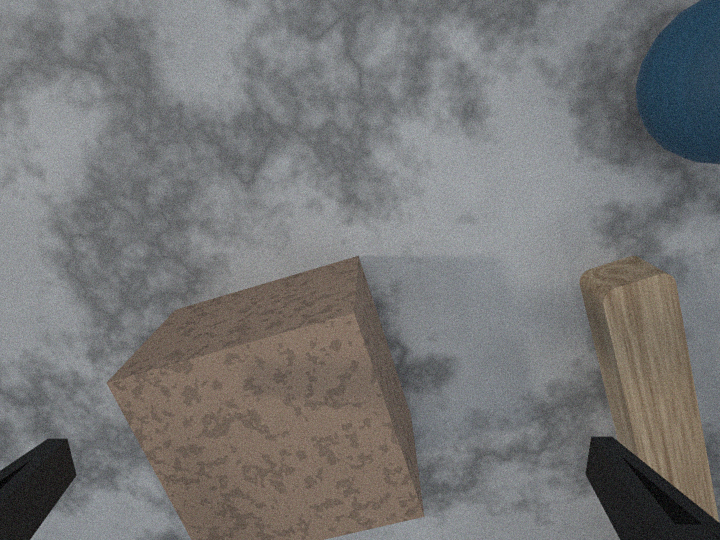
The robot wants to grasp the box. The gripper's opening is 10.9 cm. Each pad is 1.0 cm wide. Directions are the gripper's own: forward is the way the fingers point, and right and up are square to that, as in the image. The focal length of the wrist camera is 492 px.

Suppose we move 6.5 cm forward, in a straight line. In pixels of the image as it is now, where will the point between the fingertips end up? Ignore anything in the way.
(342, 325)

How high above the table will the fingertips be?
2.1 cm

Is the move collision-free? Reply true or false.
false

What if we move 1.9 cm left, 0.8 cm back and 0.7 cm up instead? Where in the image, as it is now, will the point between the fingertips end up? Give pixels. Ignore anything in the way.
(220, 457)

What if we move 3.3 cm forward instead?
(336, 375)

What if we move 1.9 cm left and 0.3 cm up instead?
(237, 444)

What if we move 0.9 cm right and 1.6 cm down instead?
(372, 516)
